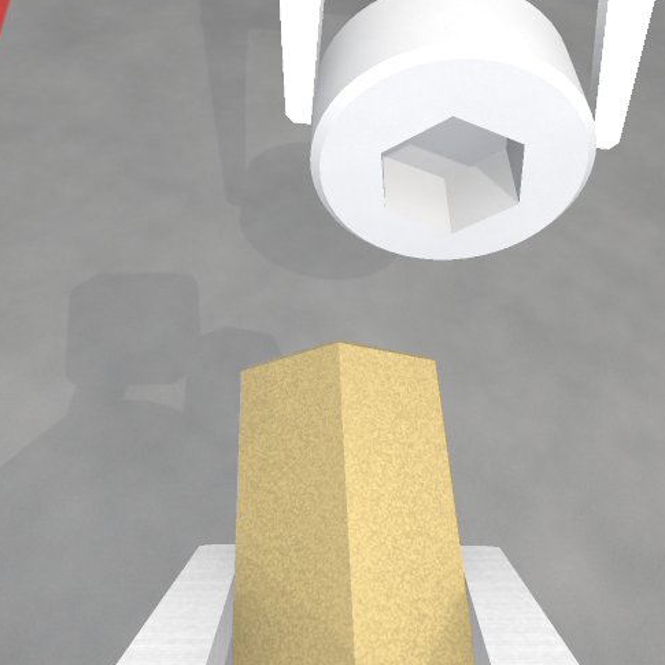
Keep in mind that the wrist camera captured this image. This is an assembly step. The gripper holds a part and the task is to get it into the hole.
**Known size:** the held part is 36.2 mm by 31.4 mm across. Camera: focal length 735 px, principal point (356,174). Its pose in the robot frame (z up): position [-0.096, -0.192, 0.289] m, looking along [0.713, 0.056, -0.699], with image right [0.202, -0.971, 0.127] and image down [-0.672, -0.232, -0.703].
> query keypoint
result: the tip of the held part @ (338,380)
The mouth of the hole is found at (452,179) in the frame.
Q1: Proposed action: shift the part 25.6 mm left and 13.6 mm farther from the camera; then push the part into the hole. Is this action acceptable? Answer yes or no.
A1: No. That move goes the wrong way. Swing the part's rear end 2.7 degrees left and 11.2 degrees closer to the camera, pivoting on its tip. Twist it 5.0 degrees counterclockwise, as seen from its rear end. Move the part 25.6 mm right and 13.6 mm farther from the camera. Then slide it straight in.
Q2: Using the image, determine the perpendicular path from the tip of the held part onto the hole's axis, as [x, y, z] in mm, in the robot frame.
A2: [5.1, -27.5, -7.8]
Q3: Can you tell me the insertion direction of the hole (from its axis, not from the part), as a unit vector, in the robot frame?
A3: [0.98, 0.20, -0.05]
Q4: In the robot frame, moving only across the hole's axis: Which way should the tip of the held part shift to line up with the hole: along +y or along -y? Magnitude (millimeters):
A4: -y, 27.5 mm
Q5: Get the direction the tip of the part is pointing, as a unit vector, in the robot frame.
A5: [0.95, 0.28, 0.13]
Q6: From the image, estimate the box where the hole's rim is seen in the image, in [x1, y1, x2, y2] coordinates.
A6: [381, 119, 524, 231]
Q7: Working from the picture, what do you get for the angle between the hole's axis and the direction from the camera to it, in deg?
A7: 42.9 degrees
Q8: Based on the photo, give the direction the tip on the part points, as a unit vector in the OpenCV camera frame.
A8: [-0.06, -0.80, 0.60]
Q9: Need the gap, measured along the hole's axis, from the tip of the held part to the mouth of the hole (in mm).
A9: 63.7 mm
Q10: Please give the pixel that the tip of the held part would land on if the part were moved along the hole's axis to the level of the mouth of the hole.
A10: (343,143)
